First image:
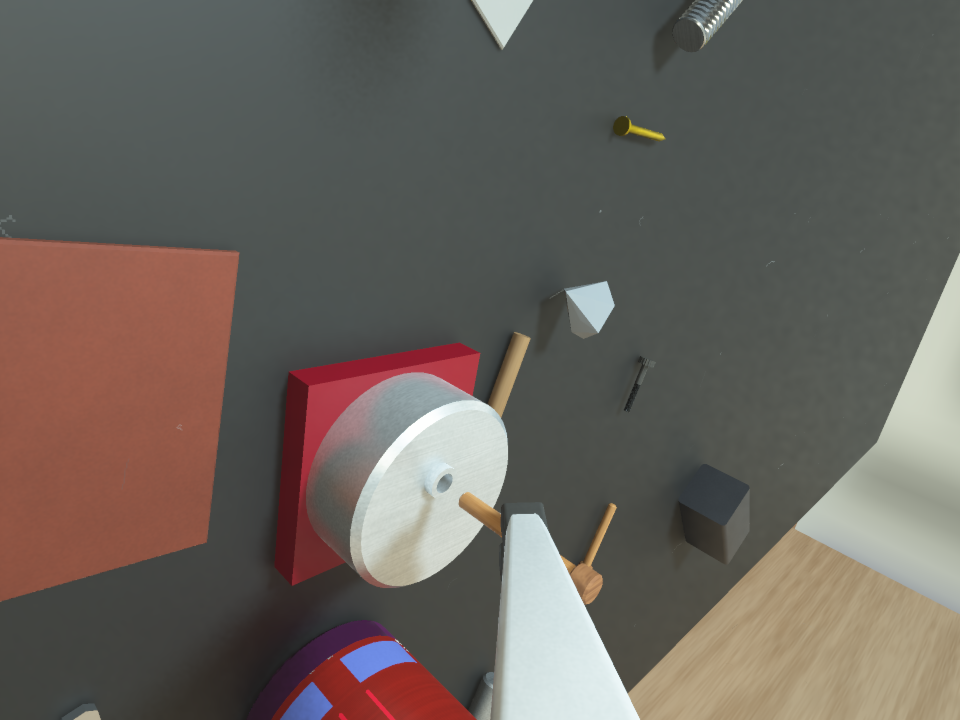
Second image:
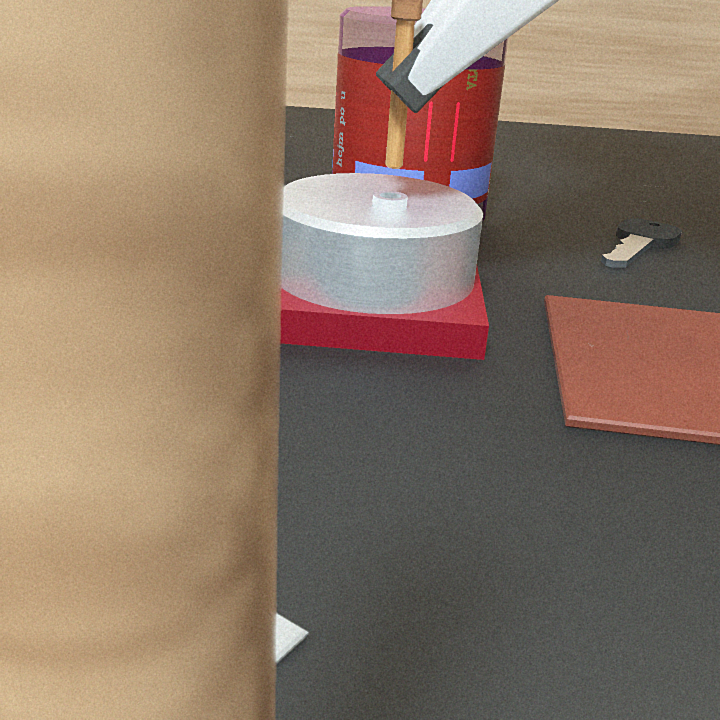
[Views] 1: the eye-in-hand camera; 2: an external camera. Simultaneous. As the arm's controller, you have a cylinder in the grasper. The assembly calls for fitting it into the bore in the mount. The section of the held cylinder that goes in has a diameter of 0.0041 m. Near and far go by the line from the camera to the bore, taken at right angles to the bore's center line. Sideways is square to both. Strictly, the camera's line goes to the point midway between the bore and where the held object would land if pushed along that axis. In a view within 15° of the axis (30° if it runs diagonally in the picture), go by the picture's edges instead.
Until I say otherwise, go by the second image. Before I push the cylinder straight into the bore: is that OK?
Yes. It's lined up and straight, so push it straight in.
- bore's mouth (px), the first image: [444, 483]
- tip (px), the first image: [462, 498]
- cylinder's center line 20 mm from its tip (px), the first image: [526, 543]
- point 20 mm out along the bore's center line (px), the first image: [504, 526]
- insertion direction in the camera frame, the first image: [-0.71, -0.36, 0.61]
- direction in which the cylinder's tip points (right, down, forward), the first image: [-0.71, -0.35, 0.61]
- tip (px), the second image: [393, 167]
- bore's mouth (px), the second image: [390, 195]
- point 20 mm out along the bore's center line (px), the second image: [396, 111]
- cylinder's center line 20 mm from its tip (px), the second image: [400, 80]
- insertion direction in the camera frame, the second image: [-0.06, 0.89, 0.44]
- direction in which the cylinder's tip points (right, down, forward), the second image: [-0.06, 0.89, 0.45]
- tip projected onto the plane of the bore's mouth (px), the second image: [391, 195]
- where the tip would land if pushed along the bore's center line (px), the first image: [443, 484]
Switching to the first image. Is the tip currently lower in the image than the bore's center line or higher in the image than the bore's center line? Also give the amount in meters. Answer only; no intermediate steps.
lower, 0.0004 m
